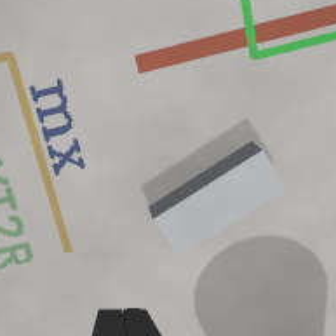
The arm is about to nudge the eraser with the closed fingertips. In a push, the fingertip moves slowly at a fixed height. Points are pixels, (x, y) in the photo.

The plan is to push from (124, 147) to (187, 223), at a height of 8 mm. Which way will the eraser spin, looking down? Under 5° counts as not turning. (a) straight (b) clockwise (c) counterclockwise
c
